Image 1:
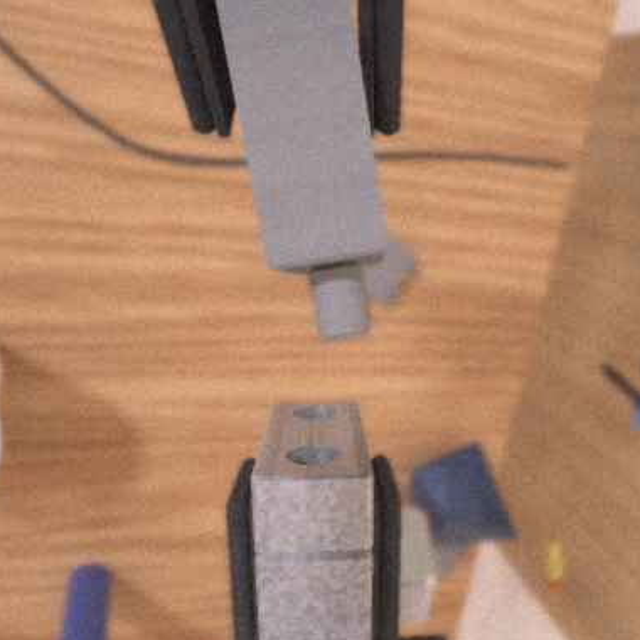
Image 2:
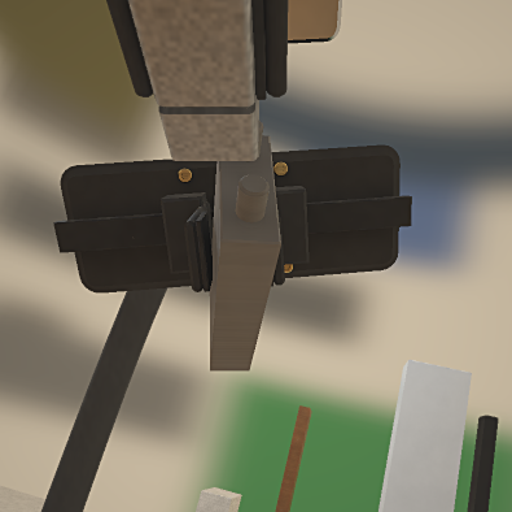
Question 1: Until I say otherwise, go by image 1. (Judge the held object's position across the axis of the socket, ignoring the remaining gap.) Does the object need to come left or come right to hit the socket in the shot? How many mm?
Left, 4.7 mm
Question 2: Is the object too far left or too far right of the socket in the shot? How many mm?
Right, 4.7 mm
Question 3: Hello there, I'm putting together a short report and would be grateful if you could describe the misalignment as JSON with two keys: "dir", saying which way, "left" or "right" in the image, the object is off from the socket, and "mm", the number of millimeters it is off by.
{"dir": "right", "mm": 4.7}
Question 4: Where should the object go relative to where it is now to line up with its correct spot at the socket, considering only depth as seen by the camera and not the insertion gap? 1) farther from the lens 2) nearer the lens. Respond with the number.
1
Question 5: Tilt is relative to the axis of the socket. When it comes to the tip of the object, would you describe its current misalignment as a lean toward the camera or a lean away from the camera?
Toward
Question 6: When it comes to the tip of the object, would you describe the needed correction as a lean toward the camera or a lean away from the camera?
Away
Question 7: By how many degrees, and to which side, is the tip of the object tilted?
9° to the right
